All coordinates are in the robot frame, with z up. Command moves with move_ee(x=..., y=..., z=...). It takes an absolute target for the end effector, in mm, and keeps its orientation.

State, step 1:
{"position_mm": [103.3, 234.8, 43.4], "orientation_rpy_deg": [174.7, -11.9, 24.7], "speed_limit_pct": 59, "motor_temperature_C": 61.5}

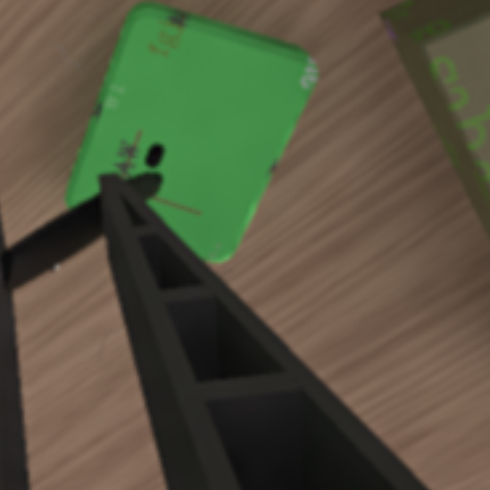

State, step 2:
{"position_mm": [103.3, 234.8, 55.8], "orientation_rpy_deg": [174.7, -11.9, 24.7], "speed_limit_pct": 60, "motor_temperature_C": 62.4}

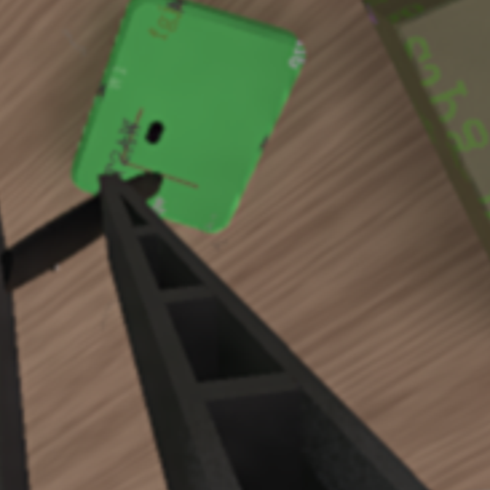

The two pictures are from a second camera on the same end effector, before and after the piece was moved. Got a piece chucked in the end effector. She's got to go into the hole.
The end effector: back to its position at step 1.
move_ee(x=103.3, y=234.8, z=43.4)
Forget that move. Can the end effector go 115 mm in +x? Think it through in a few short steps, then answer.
Now at [103.3, 234.8, 55.8]
Move by [115.0, 0.0, 0.0]
x: 103.3 + 115.0 = 218.3
y: 234.8 + 0.0 = 234.8
z: 55.8 + 0.0 = 55.8
Final answer: move_ee(x=218.3, y=234.8, z=55.8)
